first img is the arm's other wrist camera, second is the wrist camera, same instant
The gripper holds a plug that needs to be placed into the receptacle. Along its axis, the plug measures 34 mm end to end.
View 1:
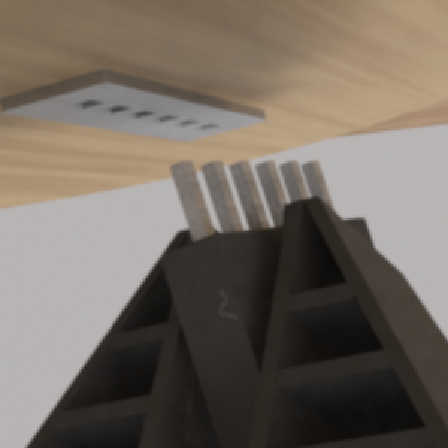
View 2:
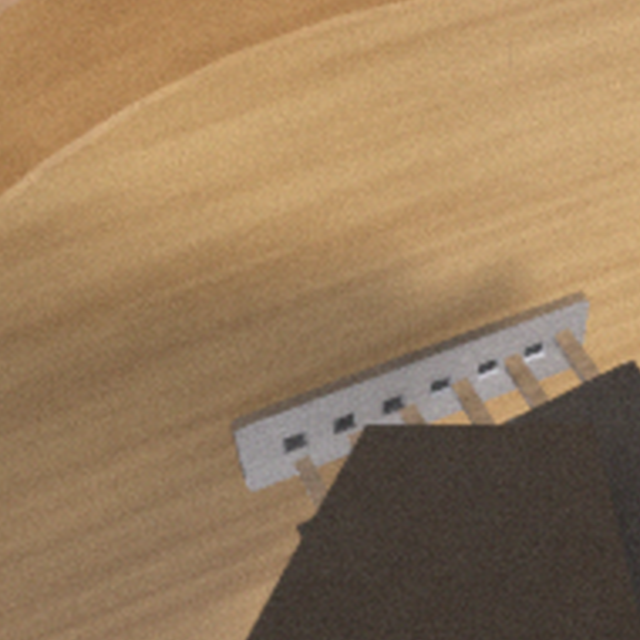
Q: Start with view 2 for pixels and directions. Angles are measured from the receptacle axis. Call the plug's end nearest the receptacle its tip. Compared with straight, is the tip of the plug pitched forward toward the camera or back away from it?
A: The tip is pitched back away from the camera.

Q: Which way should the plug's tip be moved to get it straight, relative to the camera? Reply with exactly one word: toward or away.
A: toward

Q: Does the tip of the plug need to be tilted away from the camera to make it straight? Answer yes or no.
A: no

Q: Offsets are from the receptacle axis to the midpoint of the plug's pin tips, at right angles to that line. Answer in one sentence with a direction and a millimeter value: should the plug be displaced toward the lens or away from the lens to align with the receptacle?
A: It should be displaced 10.6 mm away from the lens.

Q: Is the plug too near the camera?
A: Yes

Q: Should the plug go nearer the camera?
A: No

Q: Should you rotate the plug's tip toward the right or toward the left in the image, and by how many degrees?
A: Toward the right, 2.4°

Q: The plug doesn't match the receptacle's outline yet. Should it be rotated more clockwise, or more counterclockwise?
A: It should be rotated more clockwise.

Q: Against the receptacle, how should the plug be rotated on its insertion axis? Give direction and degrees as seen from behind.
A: Clockwise 7.1°
